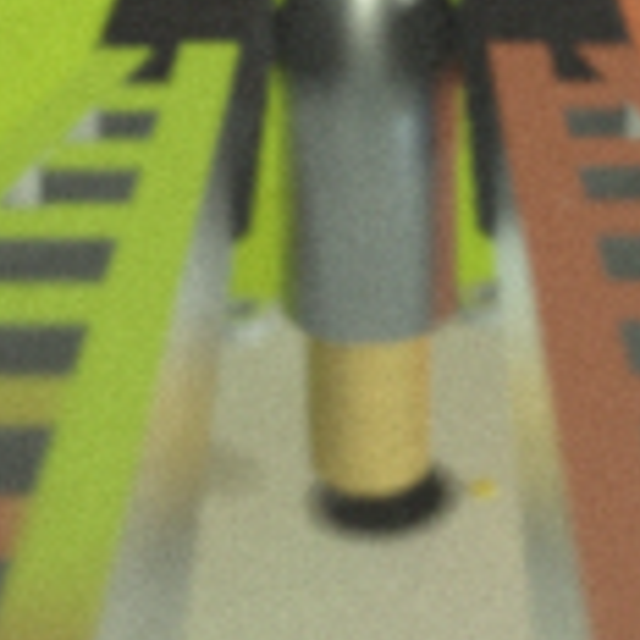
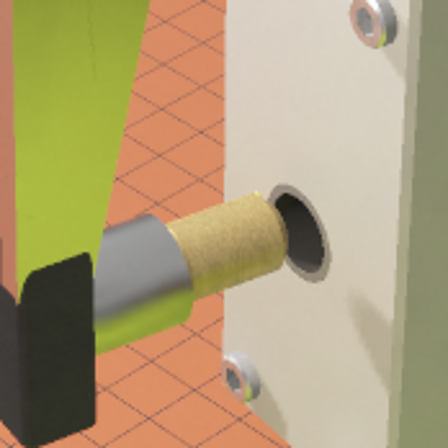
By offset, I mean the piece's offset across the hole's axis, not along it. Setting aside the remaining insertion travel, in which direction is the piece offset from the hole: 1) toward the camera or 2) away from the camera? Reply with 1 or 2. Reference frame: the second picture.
1
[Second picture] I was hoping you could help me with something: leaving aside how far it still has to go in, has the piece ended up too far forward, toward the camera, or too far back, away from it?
forward
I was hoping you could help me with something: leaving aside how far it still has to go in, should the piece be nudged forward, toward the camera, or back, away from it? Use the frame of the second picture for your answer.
back
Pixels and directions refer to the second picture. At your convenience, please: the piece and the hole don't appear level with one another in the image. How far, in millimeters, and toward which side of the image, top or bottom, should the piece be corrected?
Toward the bottom, 1.6 mm
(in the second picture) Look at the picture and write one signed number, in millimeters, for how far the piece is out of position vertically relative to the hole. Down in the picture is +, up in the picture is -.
-1.6 mm
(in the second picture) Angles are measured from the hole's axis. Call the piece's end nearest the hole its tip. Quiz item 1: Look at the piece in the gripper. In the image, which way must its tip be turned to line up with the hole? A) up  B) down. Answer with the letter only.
A
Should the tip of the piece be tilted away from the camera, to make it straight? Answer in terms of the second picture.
Yes
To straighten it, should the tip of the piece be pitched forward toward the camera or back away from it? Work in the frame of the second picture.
The tip should be pitched back away from the camera.
